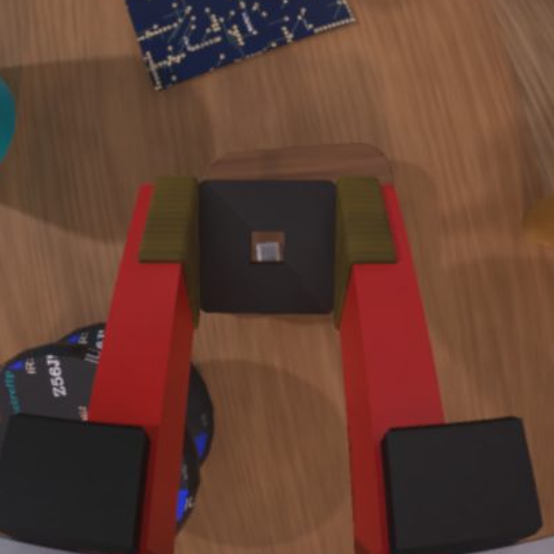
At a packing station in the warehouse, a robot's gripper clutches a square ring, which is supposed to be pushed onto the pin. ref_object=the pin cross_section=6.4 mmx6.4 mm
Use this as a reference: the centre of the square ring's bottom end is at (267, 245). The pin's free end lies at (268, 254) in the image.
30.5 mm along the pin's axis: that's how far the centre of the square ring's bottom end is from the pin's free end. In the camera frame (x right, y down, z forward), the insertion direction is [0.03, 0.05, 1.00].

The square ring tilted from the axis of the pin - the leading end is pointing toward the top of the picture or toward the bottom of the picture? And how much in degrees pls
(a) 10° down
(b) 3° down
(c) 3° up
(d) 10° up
d
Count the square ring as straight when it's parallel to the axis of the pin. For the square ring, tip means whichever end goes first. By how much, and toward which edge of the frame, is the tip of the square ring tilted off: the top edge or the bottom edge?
10° toward the top edge
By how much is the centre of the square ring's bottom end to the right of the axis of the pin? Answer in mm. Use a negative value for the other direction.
-0.3
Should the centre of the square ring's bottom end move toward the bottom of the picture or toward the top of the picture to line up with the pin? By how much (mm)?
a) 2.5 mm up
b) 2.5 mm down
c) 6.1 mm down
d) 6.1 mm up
b
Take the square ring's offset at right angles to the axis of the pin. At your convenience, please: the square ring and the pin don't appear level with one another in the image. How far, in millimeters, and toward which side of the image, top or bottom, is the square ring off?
Toward the top, 2.5 mm
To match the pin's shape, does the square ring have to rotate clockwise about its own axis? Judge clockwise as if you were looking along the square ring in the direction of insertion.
no
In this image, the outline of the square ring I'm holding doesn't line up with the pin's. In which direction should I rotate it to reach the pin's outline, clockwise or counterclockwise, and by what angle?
Counterclockwise, 5°.
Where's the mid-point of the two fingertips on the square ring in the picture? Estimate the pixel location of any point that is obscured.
(267, 215)
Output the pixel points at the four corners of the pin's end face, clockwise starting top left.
(260, 247), (275, 246), (276, 260), (261, 262)
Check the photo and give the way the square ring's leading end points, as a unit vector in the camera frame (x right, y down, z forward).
[0.05, -0.12, 0.99]
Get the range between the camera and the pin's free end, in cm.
14.5 cm
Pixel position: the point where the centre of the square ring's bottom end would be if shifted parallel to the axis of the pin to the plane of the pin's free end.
(267, 245)
